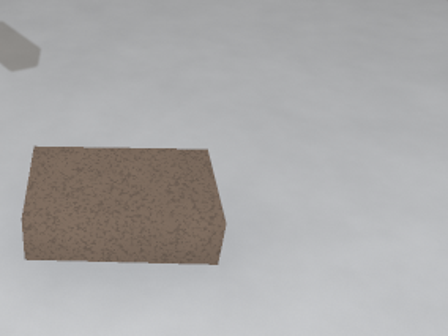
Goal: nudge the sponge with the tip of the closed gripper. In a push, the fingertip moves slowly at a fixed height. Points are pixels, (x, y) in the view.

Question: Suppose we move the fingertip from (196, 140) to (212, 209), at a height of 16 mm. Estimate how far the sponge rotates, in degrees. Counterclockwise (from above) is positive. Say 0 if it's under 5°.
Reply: -31

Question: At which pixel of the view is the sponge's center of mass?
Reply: (120, 202)

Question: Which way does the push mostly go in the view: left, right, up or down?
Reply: down
